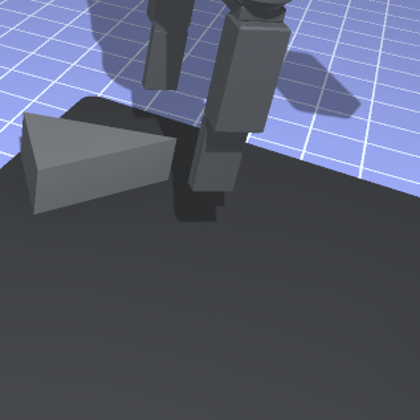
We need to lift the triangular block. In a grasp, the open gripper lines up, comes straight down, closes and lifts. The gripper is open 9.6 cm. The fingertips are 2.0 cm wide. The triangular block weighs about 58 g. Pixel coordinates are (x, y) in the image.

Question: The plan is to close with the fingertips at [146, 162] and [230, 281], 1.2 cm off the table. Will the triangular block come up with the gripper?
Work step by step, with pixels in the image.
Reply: Way in: a finger hits the triangular block at [133, 140].
Answer: No
